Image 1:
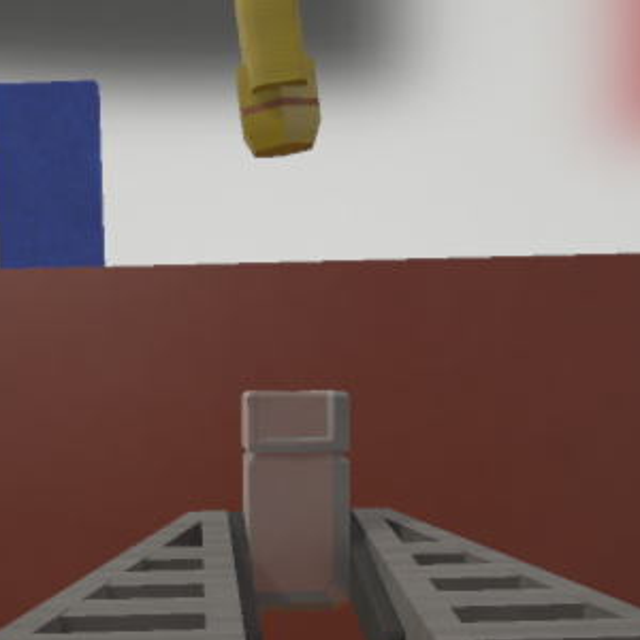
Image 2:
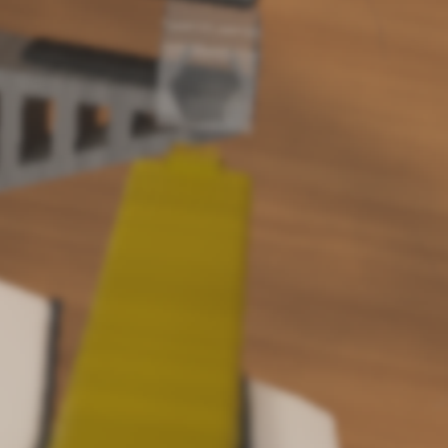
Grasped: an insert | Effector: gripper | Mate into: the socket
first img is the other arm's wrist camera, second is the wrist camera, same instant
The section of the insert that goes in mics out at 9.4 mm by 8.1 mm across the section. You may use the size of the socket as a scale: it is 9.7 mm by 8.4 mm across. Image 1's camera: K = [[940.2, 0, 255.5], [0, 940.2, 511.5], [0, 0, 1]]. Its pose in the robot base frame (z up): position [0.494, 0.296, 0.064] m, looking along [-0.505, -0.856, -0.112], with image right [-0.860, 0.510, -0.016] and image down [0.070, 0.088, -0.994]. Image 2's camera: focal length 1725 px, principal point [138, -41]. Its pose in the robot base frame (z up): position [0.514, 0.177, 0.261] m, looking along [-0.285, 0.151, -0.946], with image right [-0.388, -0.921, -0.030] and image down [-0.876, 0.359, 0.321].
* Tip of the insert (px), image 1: [284, 150]
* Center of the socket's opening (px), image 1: [293, 391]
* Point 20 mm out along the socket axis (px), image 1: [292, 207]
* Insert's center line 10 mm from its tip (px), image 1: [271, 51]
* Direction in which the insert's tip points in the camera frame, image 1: [0.14, 0.97, 0.18]
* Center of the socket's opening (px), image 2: [207, 90]
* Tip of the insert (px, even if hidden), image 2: [192, 174]
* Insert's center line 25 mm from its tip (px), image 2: [178, 257]
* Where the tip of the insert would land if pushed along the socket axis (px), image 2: [198, 82]
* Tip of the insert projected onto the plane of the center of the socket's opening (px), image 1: [285, 391]
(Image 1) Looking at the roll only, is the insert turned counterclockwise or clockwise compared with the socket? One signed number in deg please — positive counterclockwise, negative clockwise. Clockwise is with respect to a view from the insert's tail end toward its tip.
-2
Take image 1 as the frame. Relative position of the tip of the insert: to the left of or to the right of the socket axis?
Left
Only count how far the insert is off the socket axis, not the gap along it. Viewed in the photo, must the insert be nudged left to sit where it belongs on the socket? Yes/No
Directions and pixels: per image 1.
No
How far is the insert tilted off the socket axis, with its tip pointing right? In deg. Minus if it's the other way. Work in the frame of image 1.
+8
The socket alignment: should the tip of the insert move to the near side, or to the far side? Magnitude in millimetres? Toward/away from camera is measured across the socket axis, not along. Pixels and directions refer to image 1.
Far side, 1.3 mm
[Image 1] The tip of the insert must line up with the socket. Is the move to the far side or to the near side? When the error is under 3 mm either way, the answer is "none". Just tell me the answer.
none
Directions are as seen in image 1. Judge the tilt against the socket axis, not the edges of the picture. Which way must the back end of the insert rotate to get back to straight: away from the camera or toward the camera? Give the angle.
Away from the camera, 3°
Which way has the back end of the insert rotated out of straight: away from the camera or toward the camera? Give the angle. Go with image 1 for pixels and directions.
Toward the camera, 3°
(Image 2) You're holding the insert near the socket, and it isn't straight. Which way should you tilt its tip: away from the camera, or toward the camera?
toward
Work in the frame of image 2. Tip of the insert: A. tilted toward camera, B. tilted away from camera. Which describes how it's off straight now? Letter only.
B
